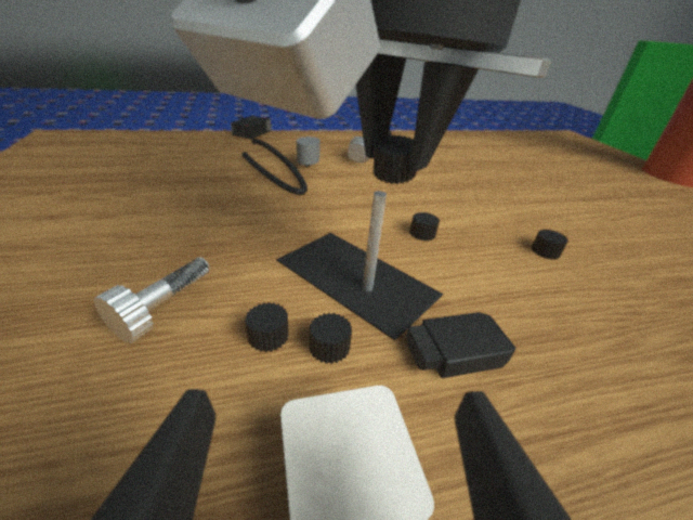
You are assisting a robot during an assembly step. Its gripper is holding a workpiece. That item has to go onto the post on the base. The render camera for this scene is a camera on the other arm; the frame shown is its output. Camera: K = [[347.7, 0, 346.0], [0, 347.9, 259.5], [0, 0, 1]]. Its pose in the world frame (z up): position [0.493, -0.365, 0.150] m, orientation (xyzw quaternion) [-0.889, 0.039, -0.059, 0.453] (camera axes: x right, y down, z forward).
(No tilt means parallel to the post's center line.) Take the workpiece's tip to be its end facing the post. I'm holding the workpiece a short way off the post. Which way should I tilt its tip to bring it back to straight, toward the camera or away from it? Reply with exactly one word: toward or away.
toward
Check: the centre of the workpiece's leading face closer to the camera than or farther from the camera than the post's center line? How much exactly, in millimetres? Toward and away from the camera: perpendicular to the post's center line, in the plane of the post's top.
0.2 mm closer
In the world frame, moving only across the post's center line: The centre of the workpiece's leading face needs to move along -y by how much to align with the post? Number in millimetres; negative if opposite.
-1.8
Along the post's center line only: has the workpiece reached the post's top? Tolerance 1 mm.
No
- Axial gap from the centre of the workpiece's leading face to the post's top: 12.7 mm
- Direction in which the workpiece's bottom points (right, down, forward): [0.03, 0.72, 0.70]
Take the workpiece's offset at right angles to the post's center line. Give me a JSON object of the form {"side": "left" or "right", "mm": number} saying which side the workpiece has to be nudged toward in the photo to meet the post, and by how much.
{"side": "left", "mm": 6.0}
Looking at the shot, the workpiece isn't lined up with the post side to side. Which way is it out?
Right
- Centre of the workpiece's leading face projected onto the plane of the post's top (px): (391, 195)
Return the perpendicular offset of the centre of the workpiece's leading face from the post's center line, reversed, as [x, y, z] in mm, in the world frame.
[-5.7, 1.8, 0.0]
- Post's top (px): (380, 193)
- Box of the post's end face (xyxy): [373, 190, 386, 196]
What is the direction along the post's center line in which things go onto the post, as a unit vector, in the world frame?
[0.00, 0.00, -1.00]
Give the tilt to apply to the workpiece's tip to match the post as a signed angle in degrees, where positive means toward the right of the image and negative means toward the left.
-4.3°
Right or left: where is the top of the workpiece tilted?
left
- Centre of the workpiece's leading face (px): (394, 172)
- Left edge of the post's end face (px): (373, 192)
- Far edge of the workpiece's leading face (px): (395, 163)
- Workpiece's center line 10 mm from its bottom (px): (395, 155)
